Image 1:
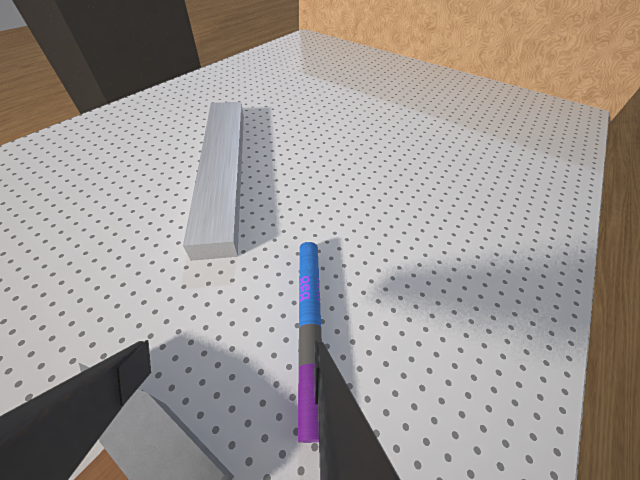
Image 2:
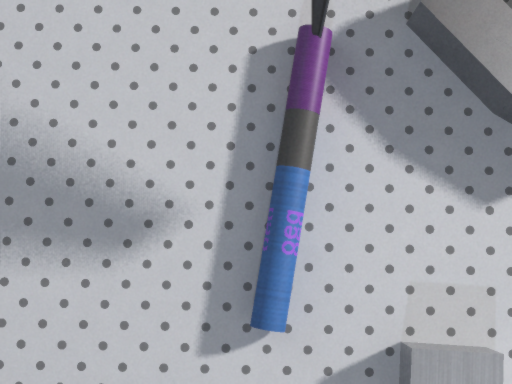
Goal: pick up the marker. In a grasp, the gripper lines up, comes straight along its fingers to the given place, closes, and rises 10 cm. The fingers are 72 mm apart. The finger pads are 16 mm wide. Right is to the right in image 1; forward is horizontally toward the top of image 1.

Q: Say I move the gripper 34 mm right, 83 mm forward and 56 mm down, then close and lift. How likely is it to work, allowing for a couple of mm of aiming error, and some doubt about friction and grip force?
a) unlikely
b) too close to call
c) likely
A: b

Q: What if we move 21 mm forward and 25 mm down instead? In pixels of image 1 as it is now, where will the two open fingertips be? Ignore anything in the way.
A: (181, 331) and (313, 332)

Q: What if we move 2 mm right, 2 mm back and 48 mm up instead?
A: (94, 311) and (325, 312)

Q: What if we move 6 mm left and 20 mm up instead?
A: (113, 339) and (299, 339)

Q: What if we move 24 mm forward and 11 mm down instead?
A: (175, 315) and (314, 316)

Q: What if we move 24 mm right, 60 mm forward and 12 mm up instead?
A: (226, 236) and (360, 238)

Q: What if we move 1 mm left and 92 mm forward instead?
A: (201, 209) and (314, 211)

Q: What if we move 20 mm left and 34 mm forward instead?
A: (134, 287) and (276, 289)

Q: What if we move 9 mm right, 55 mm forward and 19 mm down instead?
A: (211, 274) and (329, 275)
